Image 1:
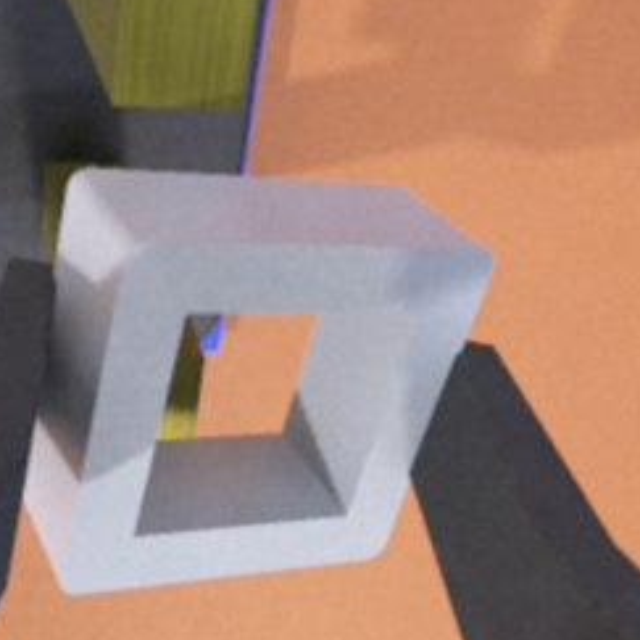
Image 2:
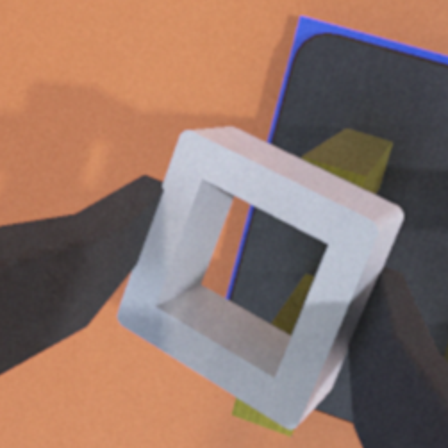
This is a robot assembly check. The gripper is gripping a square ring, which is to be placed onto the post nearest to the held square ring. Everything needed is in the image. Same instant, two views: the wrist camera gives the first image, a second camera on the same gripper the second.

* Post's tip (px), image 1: (145, 405)
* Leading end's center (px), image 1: (210, 342)
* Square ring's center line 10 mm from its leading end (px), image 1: (255, 400)
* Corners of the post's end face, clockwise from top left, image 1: (94, 359), (205, 357), (193, 447), (87, 451)
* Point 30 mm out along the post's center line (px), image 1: (209, 614)
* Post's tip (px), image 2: (324, 198)
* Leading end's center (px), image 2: (276, 257)
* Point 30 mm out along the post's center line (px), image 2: (283, 242)
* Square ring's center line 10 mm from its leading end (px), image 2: (249, 270)
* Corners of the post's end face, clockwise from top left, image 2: (301, 156), (365, 176), (347, 240), (284, 219)
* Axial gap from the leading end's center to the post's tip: 5.3 mm
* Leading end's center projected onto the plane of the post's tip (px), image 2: (284, 249)
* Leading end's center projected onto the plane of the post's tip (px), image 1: (198, 315)
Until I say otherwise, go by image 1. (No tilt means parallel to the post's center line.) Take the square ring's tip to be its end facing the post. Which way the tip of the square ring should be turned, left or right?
It should be turned to the right.
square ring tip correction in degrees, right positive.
9.9
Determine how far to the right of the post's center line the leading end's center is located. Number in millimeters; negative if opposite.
8.2
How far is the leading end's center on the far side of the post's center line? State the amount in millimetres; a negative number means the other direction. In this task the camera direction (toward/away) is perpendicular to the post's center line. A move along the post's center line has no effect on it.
-8.3
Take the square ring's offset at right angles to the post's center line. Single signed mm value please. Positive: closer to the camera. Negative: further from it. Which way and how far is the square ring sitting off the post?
8.3
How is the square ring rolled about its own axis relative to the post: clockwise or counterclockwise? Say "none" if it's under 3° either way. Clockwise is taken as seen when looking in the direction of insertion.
Clockwise
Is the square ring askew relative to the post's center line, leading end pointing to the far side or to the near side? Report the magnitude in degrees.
Near side, 4.0°
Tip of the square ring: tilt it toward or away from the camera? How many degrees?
Away, 4.0°
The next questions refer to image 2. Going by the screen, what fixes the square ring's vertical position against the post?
Bring it higher
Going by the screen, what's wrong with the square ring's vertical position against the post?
It's low
